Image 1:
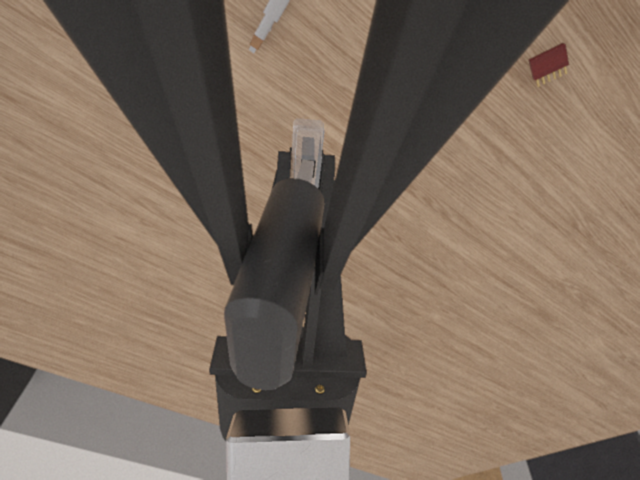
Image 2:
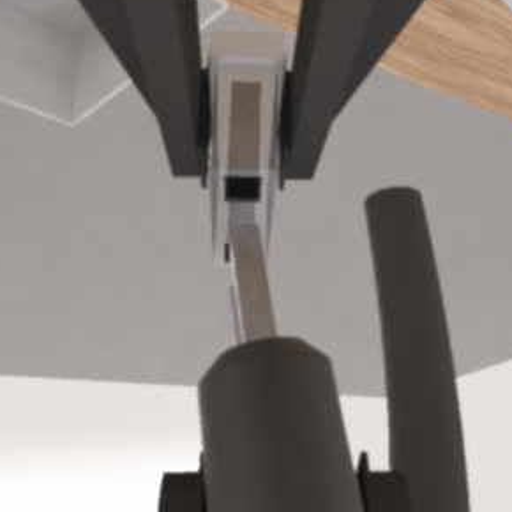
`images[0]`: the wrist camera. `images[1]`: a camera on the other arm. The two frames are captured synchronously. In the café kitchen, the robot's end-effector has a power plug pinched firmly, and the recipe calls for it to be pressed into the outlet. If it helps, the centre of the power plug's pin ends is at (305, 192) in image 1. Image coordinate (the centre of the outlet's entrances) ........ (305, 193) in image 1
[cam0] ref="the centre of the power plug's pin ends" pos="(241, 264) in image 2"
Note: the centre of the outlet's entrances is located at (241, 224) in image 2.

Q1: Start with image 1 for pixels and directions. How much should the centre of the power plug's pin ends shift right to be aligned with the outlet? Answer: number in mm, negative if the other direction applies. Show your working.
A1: Tip at (305, 192), outlet at (305, 193)
Gap along the axis ≈ 4.7 mm
Pushed straight in, it lands at (305, 184)
Its miss has a component of 0.0 px right
Scale that way ≈ 2.68 px/mm
Offset = 0.0 / 2.68 = 0.0 mm
So: 0.0
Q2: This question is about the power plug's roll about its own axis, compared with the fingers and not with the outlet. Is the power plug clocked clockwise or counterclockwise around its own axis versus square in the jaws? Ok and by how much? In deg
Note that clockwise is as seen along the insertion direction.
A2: 0°
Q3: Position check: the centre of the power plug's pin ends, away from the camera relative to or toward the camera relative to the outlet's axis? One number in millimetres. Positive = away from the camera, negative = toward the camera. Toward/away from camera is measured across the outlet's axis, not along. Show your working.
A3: Image 1: tip at (305, 192), outlet at (305, 193)
Image 2: tip at (241, 264), outlet at (241, 224)
Let g be the gap along the axis, d the offset away from image 1's camera, and s the offset to the right in image 1
s ≈ 0.0 mm
In image 1 it looks -0.2 mm out along the axis: 0.62 g + 0.78 d = -0.2
In image 2 it looks 5.9 mm out along the axis: 0.9 g - 0.43 d + 0.03 s = 5.9
Solving: g = 4.7 mm, d = -4.0 mm
So: -4.0
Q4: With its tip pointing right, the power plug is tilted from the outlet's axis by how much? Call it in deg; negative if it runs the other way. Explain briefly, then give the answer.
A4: Tip at (305, 192)
50 mm back along its center line: (272, 307)
If it were straight, that would be at (304, 310)
The difference has a component of 32.5 px left
At about 3.8 px/mm, that's 32.5 / 3.8 = 8.6 mm
Its rear end leans asin(8.6 / 50) = 10° that way, so its tip points right
So: +10
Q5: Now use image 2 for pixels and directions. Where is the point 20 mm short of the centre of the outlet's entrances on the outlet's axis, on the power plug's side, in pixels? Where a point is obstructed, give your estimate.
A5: (236, 364)
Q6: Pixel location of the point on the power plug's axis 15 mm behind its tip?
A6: (256, 367)
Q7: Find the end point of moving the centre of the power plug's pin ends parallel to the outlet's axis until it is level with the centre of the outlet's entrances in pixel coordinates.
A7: (242, 235)
